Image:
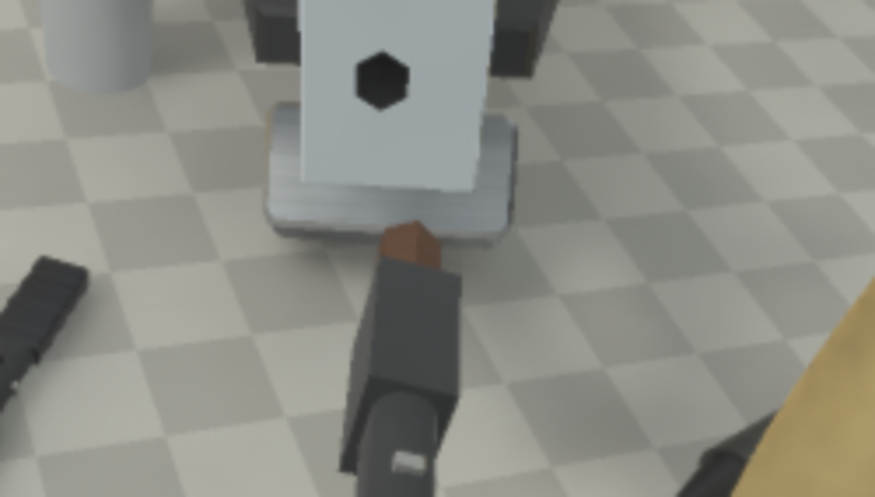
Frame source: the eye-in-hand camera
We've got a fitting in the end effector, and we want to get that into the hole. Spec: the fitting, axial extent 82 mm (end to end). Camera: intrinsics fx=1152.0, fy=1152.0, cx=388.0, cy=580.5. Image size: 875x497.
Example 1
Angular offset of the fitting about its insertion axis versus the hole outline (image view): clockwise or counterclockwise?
clockwise
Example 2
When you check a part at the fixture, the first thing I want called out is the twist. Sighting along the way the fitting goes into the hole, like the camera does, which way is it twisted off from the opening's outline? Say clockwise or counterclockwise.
clockwise
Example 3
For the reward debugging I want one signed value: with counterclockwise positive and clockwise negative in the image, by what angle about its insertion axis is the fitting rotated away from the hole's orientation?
-12°
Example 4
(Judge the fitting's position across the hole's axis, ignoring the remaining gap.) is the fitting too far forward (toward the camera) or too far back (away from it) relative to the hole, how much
too far back, 4 mm
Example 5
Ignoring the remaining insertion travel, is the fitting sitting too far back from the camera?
Yes.
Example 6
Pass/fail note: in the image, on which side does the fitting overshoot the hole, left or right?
Right
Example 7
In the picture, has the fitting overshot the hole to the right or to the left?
It has overshot to the right.
